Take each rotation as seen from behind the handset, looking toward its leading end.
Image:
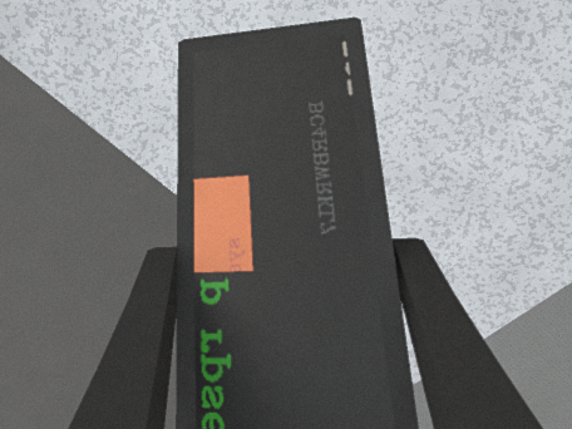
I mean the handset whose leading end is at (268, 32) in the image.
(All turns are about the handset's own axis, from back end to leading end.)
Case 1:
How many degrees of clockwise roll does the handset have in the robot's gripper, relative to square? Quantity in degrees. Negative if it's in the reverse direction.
-10
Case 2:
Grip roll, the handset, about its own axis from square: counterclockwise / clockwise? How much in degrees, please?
counterclockwise, 10°
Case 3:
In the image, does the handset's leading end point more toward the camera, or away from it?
away
